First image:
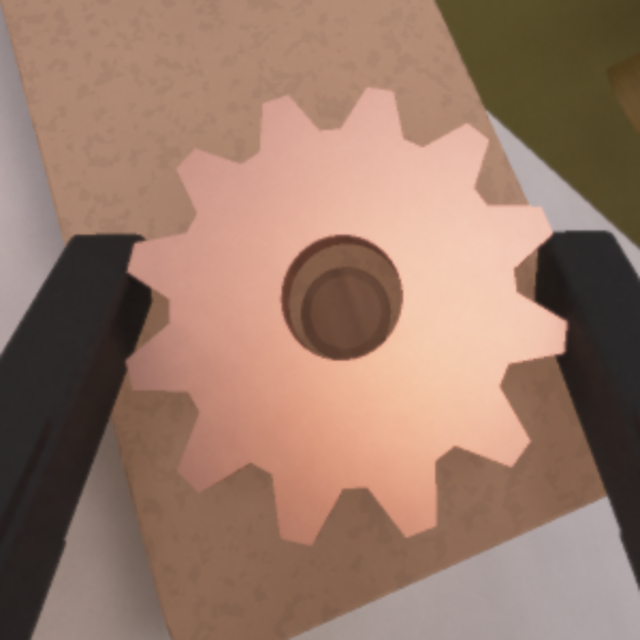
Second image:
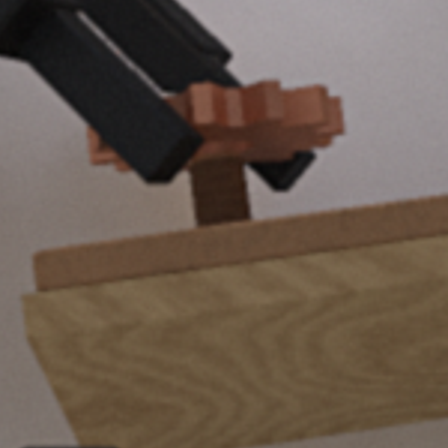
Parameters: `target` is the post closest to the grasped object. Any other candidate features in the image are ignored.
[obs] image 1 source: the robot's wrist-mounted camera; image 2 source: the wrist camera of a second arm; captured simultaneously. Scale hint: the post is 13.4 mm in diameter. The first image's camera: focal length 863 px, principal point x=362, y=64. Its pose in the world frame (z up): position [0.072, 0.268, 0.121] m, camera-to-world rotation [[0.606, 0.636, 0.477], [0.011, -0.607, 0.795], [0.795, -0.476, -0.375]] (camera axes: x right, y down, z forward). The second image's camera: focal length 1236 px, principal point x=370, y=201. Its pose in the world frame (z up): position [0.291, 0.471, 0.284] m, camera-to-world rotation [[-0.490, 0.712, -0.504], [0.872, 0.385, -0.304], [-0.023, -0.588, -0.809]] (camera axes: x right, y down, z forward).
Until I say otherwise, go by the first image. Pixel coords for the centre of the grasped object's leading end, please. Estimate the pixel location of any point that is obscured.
x=346, y=302
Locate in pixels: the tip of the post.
x=345, y=311
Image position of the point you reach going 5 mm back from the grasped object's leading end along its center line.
x=343, y=298
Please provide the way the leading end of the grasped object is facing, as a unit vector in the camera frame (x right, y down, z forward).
[0.06, 0.35, 0.93]
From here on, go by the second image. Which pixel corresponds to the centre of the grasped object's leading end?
x=218, y=148
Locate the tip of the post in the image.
x=215, y=155
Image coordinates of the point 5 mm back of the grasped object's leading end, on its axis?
x=216, y=127
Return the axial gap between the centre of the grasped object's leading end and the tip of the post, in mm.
1.5
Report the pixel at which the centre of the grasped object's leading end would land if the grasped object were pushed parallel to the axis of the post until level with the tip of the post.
x=219, y=154
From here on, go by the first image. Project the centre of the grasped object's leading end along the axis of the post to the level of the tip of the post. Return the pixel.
x=346, y=303
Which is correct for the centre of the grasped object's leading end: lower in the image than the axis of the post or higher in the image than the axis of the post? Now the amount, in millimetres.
1.2 mm higher
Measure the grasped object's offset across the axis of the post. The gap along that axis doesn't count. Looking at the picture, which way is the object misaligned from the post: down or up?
Up
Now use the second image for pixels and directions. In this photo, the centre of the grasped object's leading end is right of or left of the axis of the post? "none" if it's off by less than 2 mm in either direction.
none
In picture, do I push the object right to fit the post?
No
